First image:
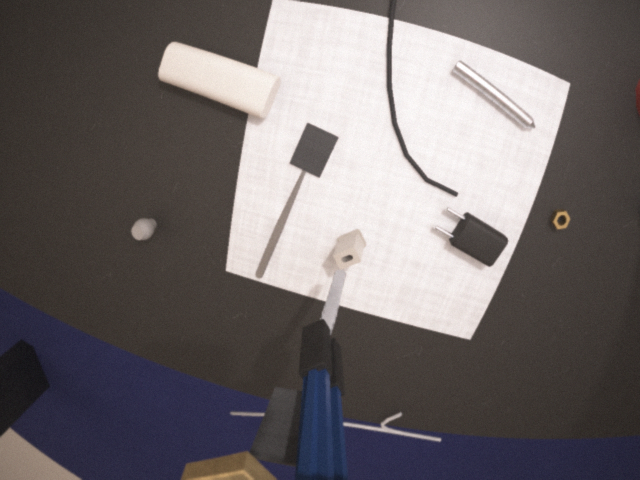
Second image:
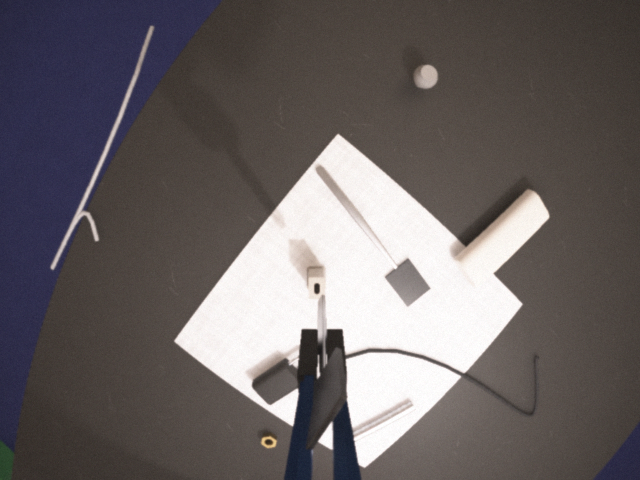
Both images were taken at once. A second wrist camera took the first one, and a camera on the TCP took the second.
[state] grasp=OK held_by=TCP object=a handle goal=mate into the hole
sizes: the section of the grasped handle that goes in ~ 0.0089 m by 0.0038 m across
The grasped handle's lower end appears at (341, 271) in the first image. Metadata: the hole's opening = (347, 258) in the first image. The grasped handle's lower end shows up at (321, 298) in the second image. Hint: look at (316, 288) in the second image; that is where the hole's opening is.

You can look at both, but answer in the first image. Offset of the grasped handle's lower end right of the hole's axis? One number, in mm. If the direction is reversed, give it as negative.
-1.9

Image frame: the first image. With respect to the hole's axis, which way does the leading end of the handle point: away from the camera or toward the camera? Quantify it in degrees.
toward, 1.0°

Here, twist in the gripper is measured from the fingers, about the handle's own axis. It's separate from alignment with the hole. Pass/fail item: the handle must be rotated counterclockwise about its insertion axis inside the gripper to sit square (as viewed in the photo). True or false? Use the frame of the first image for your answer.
True

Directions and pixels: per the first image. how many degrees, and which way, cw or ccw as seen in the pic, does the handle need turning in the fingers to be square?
27.4° ccw

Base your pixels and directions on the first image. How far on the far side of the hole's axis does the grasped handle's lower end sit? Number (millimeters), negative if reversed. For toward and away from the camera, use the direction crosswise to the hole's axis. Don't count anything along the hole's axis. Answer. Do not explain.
-2.4

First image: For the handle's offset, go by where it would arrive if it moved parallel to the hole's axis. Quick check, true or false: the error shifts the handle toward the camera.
True

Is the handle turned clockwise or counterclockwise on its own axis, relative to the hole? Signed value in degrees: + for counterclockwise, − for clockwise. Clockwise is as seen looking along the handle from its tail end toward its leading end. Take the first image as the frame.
-27.4

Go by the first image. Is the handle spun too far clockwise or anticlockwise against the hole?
clockwise
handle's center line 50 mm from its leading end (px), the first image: (330, 308)
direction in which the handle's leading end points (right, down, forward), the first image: [0.18, -0.38, 0.91]
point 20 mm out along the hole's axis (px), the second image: (317, 295)
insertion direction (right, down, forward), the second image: [-0.02, -0.12, 0.99]
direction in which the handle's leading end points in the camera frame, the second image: [0.00, -0.12, 0.99]
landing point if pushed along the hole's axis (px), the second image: (320, 288)
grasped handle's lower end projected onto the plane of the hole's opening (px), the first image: (345, 255)
